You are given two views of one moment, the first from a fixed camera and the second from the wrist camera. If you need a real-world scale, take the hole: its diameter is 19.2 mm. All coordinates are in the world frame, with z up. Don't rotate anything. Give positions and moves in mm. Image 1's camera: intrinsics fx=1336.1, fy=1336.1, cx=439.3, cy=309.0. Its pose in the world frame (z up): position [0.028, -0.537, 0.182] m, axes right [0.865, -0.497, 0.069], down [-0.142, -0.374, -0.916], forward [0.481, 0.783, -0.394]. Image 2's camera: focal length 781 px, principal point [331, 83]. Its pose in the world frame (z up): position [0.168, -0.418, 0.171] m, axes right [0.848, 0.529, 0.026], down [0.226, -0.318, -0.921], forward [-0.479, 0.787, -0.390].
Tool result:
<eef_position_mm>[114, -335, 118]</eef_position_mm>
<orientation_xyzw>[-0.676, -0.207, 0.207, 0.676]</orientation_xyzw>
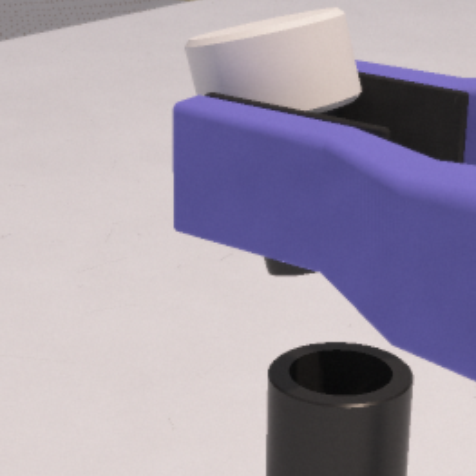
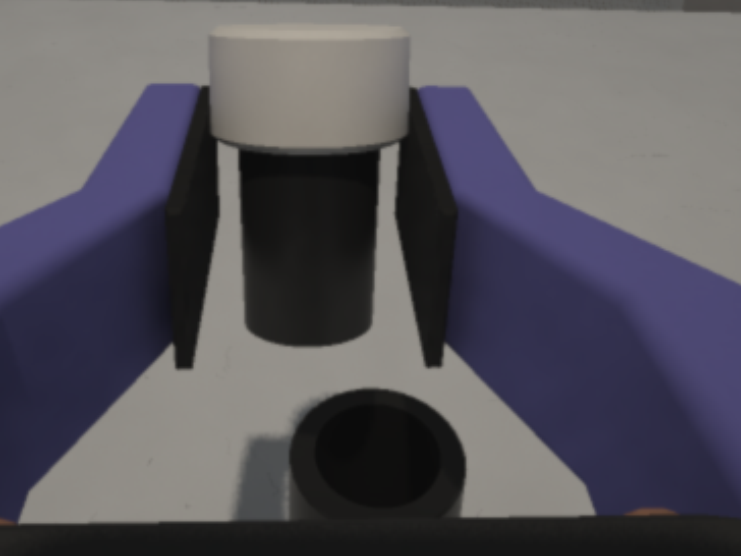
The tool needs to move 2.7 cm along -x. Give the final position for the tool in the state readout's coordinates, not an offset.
[87, -335, 118]
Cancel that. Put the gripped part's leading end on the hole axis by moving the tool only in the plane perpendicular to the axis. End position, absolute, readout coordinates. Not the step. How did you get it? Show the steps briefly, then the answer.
Now at [114, -335, 118]
Move by [9, 7, 0]
x: 114 + 9 = 123
y: -335 + 7 = -328
z: 118 + 0 = 118
=> [123, -328, 118]
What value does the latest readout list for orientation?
[-0.676, -0.207, 0.207, 0.676]
